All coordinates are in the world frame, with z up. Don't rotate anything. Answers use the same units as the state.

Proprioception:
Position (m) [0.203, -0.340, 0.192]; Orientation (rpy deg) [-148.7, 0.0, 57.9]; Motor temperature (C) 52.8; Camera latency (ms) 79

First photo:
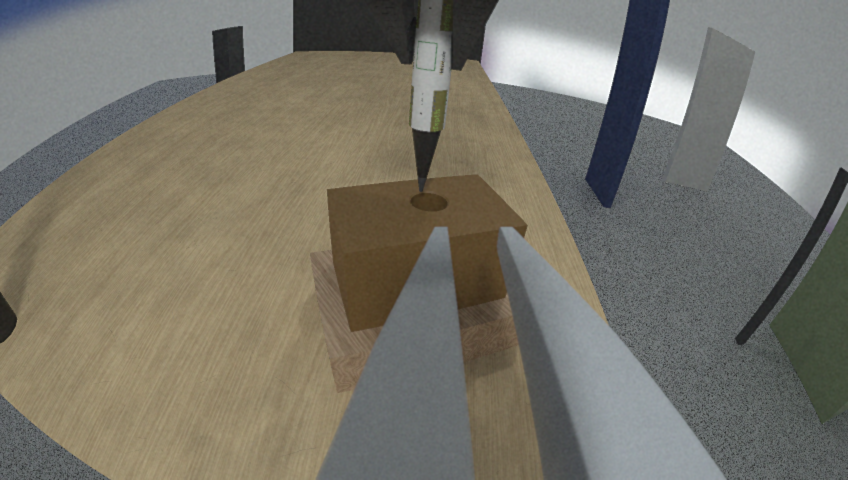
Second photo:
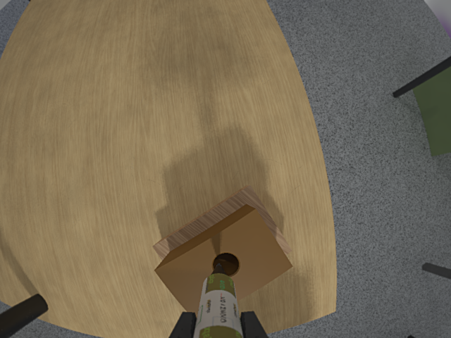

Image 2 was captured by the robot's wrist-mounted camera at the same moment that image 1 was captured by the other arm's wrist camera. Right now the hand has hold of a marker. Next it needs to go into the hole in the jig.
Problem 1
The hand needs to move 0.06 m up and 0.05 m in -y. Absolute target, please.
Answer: [0.203, -0.390, 0.252]
